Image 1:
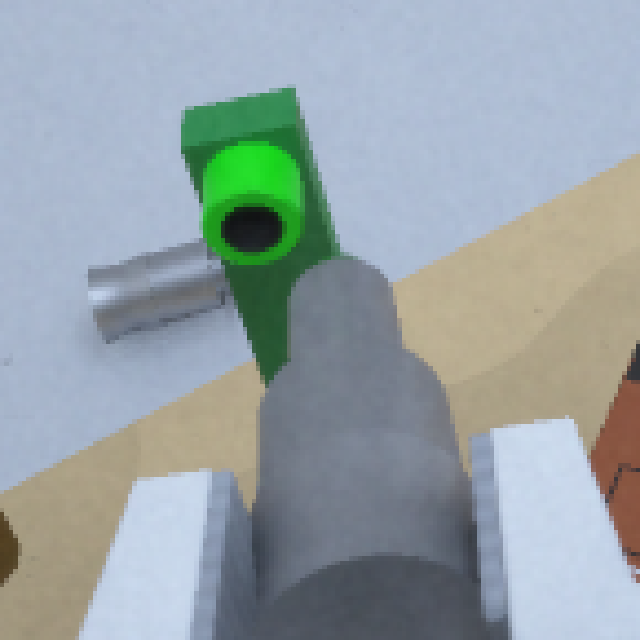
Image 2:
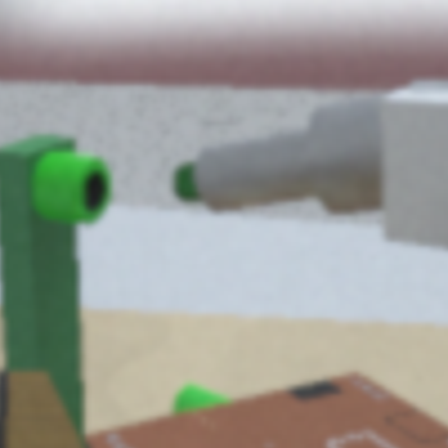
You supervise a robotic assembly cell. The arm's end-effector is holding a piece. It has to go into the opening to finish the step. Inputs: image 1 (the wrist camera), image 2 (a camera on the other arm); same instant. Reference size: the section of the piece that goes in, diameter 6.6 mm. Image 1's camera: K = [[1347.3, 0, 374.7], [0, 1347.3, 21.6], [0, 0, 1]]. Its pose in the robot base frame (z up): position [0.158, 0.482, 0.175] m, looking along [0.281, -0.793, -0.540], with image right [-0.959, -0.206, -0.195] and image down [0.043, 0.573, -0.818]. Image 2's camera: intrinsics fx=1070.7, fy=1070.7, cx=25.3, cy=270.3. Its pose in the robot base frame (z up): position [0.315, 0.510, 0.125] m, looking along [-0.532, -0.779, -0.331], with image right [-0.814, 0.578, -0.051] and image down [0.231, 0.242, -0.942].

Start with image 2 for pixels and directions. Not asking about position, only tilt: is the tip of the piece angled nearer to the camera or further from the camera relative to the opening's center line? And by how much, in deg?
Further, 2°
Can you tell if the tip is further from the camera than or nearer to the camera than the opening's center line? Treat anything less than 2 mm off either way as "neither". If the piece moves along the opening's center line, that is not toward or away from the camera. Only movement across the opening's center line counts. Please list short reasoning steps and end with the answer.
Image 2: tip at x=180, y=184, opening at x=94, y=191
Image 1: tip at x=339, y=278, opening at x=252, y=229
Let g be the gap along the axis, d the offset away from image 2's camera, and s the offset downward in image 2
s ≈ -2.9 mm
In image 2 it looks 13.4 mm out along the axis: 0.83 g + 0.55 d + 0.01 s = 13.4
In image 1 it looks 8.8 mm across the axis (right is positive): 1.0 d - 0.07 s = 8.8
Solving: g = 10.5 mm, d = 8.6 mm
Answer: Further
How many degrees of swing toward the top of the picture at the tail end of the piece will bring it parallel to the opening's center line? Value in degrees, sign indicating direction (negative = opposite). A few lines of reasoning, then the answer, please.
Tip at x=180, y=184
30 mm back along its center line: x=365, y=155
If it were straight, that would be at x=365, y=209
The difference has a component of 53.9 px toward the top of the picture
At about 7.09 px/mm, that's 53.9 / 7.09 = 7.6 mm
Its tail end leans asin(7.6 / 30) = 15° that way, so its tip points toward the bottom of the picture
Answer: -15
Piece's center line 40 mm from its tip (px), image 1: x=366, y=542
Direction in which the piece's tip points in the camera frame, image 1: [-0.08, -0.30, 0.95]
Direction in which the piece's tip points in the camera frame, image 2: [-0.78, 0.09, 0.62]
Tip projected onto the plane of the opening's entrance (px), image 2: x=125, y=177
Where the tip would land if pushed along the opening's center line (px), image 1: x=333, y=211
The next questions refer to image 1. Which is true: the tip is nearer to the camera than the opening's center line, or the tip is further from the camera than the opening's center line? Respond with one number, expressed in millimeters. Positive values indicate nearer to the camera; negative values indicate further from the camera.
2.0
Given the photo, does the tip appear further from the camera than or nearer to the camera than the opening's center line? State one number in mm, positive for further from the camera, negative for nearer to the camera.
-2.0
